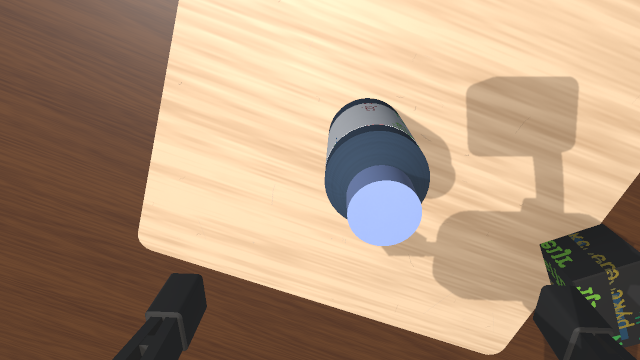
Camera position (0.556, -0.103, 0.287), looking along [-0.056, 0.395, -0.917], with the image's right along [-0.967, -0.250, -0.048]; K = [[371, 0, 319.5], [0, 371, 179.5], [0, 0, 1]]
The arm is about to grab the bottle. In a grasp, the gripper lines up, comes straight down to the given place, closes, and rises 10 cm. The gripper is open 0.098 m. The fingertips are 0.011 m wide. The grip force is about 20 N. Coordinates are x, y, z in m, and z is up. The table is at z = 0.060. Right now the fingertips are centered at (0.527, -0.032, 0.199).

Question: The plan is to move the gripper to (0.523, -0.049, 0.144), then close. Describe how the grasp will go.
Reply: It's held firmly, and lifts cleanly.

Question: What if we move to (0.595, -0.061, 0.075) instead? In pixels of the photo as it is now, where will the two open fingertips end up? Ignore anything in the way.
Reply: (167, 78) and (340, 80)
